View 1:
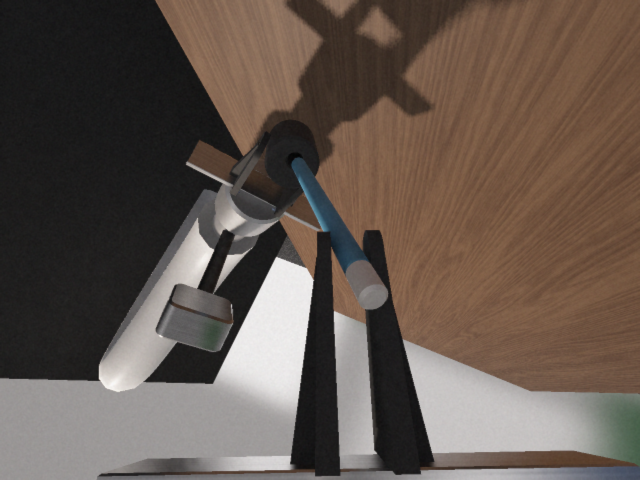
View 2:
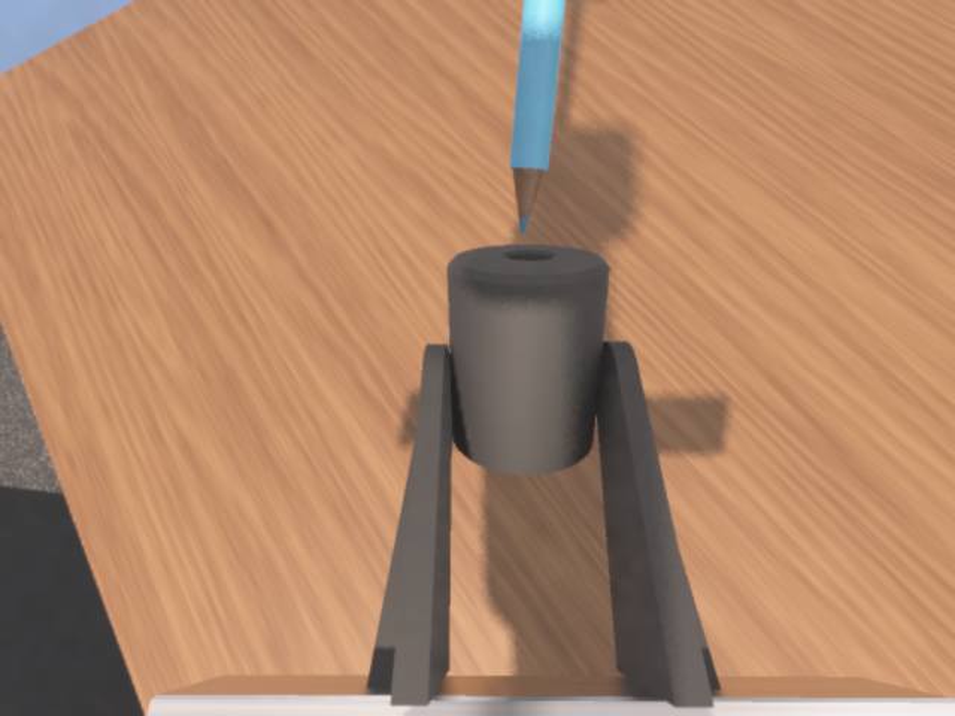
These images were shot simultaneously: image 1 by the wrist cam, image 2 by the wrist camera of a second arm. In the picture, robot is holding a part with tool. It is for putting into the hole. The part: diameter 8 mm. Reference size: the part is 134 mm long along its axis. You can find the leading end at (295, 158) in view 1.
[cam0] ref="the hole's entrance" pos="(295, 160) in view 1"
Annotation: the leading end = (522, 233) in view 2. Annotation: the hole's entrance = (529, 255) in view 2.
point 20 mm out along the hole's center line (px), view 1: (295, 172)
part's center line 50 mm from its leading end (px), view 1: (311, 186)
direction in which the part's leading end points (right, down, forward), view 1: [-0.21, -0.47, 0.86]
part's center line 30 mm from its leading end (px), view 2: (537, 77)
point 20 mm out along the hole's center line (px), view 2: (532, 153)
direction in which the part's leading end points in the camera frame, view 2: [-0.07, 0.96, 0.28]
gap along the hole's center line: 0.0042 m
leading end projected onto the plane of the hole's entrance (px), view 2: (521, 252)
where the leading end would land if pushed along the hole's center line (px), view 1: (295, 156)
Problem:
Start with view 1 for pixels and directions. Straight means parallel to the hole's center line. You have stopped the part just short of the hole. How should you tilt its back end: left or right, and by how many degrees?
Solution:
Left, 7°
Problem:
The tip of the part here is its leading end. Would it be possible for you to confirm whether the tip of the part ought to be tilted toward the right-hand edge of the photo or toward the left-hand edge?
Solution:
It ought to be tilted toward the right-hand edge.
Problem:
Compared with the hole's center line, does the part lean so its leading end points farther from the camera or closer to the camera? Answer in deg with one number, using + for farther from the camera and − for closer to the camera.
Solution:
3
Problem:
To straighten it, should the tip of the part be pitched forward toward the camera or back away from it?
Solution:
The tip should be pitched forward toward the camera.
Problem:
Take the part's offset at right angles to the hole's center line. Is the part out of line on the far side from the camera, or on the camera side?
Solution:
On the camera side, 2.8 mm.
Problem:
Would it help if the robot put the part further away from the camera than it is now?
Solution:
Yes
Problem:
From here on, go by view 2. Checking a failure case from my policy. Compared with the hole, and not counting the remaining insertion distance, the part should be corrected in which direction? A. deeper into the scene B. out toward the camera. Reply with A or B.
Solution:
B
